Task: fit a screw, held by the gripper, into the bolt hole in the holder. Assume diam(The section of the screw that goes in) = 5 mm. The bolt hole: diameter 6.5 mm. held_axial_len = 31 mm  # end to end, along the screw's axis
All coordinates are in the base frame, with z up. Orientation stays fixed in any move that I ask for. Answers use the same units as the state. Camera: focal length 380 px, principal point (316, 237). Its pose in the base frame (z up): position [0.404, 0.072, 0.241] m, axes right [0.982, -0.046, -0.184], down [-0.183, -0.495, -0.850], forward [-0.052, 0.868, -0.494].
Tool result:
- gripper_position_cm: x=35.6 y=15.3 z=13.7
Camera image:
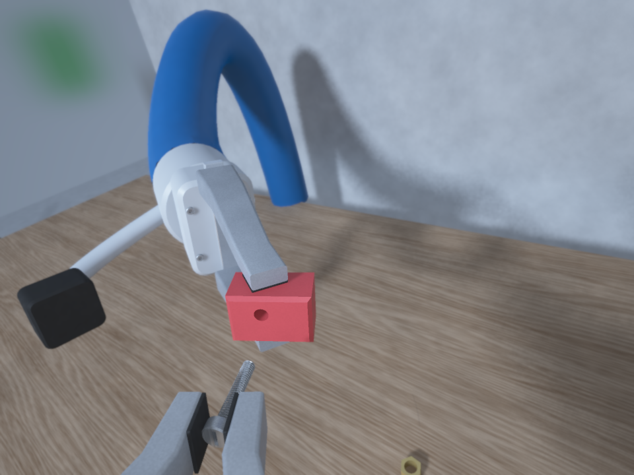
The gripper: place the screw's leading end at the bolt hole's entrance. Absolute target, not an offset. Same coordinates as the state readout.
x=35.9 y=18.0 z=13.8
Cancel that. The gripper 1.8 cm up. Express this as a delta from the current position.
x=0.0 y=0.0 z=1.8
